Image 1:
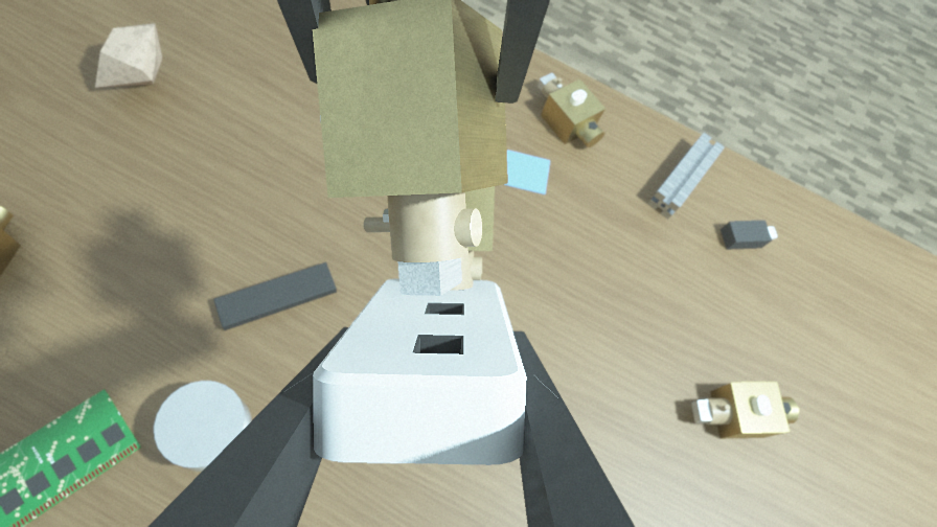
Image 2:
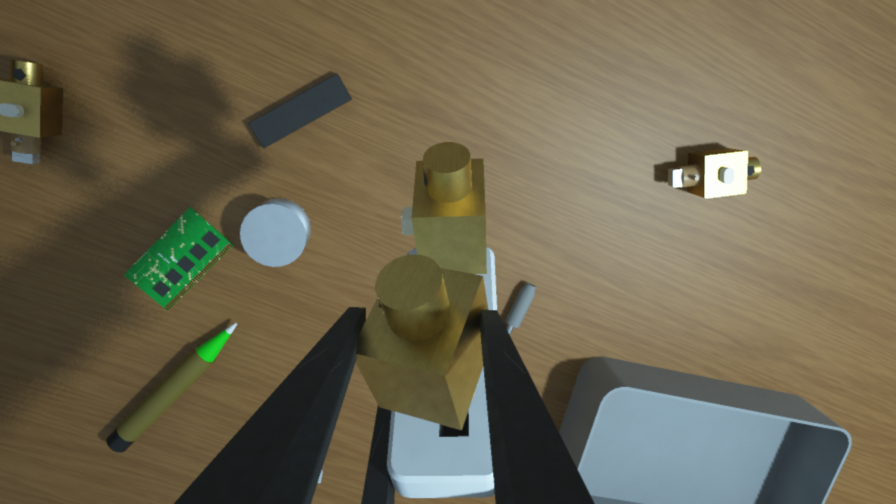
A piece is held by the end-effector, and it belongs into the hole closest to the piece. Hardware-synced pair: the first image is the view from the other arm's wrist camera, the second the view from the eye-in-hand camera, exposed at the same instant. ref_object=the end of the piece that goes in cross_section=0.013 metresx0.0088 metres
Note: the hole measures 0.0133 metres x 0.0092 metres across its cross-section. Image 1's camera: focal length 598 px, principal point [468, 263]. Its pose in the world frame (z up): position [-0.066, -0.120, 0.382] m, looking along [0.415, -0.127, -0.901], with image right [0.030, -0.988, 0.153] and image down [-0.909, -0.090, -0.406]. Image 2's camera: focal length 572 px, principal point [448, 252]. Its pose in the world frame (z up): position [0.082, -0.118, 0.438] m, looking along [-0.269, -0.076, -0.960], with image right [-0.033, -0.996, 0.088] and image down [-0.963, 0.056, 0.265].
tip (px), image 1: [432, 288]
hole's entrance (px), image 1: [439, 343]
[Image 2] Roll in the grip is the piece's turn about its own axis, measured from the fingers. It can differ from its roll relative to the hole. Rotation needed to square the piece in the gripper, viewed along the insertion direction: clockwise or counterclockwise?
Counterclockwise
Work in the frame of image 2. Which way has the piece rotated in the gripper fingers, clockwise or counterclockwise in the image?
Clockwise
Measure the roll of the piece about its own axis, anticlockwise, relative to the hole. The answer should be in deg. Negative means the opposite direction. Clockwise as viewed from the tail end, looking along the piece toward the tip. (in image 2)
-19
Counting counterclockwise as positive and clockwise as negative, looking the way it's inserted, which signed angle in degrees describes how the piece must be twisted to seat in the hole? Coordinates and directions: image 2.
19°
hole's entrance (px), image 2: [454, 417]
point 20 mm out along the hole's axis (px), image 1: [441, 250]
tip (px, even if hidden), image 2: [447, 401]
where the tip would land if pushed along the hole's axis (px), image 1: [431, 343]
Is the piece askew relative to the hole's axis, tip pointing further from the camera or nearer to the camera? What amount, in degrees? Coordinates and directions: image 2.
further, 1 deg
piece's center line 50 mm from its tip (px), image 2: [420, 319]
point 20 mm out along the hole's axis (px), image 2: [450, 389]
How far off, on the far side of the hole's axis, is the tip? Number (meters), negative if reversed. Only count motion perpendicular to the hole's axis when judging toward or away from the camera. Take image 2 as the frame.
0.0003
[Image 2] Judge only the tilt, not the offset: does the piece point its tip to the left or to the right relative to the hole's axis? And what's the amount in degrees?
right, 5 deg
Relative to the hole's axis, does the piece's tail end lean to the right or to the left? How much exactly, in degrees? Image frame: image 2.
left, 5 deg
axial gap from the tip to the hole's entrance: 0.0119 m
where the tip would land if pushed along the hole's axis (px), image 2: [449, 416]
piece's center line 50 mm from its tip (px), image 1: [416, 40]
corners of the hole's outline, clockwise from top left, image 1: [420, 335], [461, 336], [460, 353], [415, 352]
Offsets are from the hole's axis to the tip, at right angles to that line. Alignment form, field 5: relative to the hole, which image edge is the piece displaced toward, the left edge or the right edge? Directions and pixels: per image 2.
Left edge
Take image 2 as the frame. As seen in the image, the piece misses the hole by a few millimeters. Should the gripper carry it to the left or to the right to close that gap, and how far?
To the right, 1.7 mm
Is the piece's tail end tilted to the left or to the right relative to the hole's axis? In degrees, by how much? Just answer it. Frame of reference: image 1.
left, 5 deg
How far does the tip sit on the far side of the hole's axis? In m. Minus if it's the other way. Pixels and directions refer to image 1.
0.0002
